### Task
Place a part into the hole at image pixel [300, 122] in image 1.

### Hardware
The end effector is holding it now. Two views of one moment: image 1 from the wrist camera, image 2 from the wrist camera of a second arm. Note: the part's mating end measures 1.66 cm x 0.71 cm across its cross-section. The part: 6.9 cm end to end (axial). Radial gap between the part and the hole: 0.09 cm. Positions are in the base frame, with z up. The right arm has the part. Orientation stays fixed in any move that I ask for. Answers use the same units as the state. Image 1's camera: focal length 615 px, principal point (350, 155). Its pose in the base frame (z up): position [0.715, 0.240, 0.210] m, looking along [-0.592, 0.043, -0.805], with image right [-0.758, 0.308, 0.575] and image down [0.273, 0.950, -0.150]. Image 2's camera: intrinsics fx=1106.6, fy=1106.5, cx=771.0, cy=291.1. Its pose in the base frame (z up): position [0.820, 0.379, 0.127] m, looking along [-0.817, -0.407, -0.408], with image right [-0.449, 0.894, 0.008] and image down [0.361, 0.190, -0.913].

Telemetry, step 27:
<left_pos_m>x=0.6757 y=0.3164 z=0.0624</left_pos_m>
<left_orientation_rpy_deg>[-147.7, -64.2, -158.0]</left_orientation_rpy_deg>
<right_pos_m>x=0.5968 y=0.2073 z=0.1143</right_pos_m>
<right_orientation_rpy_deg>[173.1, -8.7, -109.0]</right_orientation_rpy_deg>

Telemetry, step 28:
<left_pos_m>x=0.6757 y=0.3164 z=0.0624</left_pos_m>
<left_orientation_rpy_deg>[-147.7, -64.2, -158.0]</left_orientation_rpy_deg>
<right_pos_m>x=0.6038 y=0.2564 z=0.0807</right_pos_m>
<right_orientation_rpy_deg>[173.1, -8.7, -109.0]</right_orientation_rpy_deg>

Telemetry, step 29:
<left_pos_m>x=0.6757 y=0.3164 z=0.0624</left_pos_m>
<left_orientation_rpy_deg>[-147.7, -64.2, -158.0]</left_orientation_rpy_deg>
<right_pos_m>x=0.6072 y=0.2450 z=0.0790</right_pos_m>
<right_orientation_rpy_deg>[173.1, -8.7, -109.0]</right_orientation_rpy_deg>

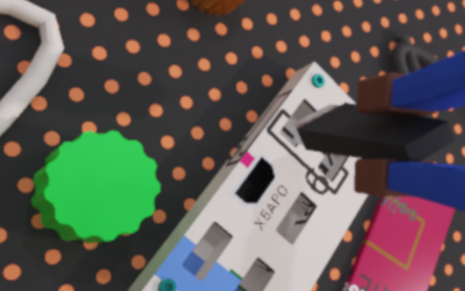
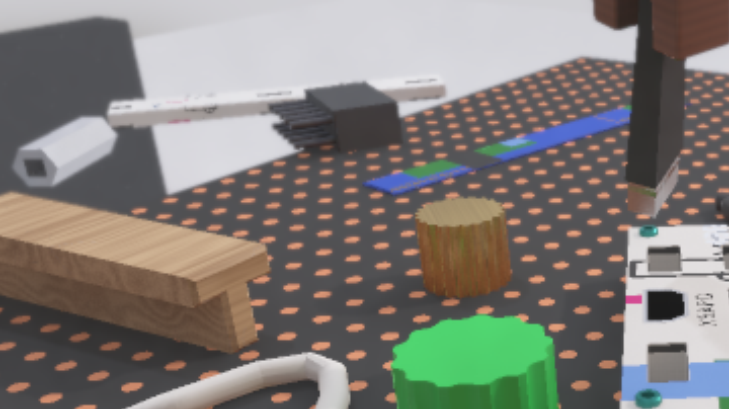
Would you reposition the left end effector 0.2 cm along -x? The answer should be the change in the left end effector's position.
x=-0.0020 y=0.0000 z=0.0000

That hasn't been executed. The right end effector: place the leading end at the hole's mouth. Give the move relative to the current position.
x=-0.0081 y=-0.0024 z=-0.0201

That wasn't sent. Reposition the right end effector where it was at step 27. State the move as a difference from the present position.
x=-0.0104 y=-0.0377 z=0.0353

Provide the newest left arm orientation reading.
[-147.7, -64.2, -158.0]
